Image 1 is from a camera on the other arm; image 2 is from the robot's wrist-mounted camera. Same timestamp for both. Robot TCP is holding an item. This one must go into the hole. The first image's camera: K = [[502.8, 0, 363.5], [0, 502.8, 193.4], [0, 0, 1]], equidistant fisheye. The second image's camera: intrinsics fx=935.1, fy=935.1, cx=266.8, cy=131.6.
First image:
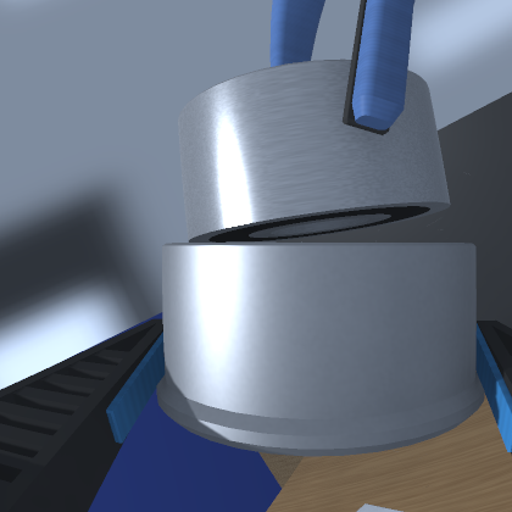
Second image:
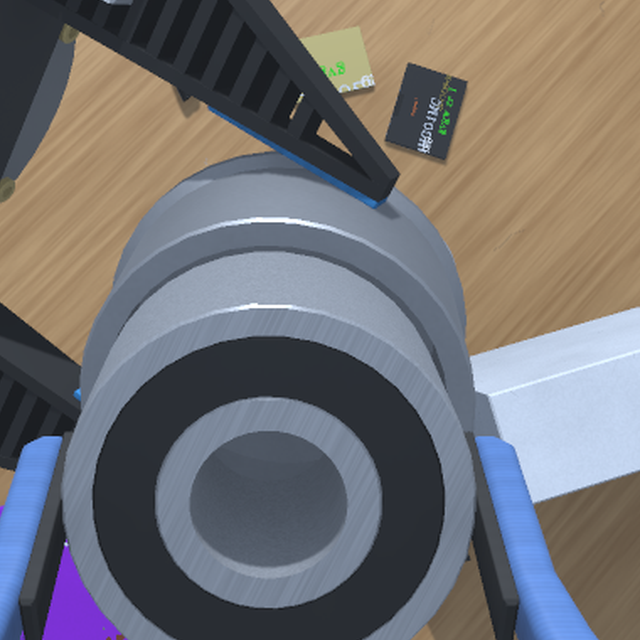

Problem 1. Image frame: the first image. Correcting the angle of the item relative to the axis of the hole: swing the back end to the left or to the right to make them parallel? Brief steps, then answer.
Leading end at [319, 226]
10 mm back along its center line: [311, 167]
If it were straight, that would be at [320, 166]
The difference has a component of 8.4 px to the left
At about 6.04 px/mm, that's 8.4 / 6.04 = 1.4 mm
Its back end leans asin(1.4 / 10) = 8° that way, so its leading end points to the right
Answer: right
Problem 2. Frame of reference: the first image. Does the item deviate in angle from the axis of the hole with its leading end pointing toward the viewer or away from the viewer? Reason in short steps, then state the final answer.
Leading end at [319, 226]
10 mm back along its center line: [311, 167]
If it were straight, that would be at [320, 166]
The difference has a component of 0.3 px away from the viewer
At about 1.06 px/mm, that's 0.3 / 1.06 = 0.3 mm
Its back end leans asin(0.3 / 10) = 2° that way, so its leading end points toward the viewer
Answer: toward
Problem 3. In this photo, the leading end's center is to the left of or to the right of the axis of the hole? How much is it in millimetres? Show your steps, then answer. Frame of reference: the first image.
Leading end at [319, 226], hole at [319, 246]
Gap along the axis ≈ 3.1 mm
Pushed straight in, it lands at [319, 246]
Its miss has a component of 0.8 px to the right
Scale that way ≈ 6.13 px/mm
Offset = 0.8 / 6.13 = 0.1 mm
Answer: right, 0.1 mm
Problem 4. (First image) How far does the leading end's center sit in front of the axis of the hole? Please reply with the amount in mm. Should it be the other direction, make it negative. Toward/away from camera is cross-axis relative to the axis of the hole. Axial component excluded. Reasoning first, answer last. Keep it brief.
The first image: leading end at [319, 226], hole at [319, 246]
The second image: leading end at [269, 419], hole at [274, 406]
Let g be the gap along the axis, d the offset away from the first image's camera, and s the offset to the right in the first image
s ≈ 0.1 mm
In the first image it looks 3.1 mm out along the axis: 1.0 g - 0.02 d = 3.1
In the second image it looks -0.4 mm across the axis (right is positive): 0.97 d - 0.24 s = -0.4
Solving: g = 3.1 mm, d = -0.4 mm
Answer: 0.4
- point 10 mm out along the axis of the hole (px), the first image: [319, 185]
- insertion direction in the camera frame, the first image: [0.01, 0.99, -0.12]
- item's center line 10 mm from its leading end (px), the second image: [268, 459]
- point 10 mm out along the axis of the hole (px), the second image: [267, 452]
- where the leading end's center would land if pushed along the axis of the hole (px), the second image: [271, 405]
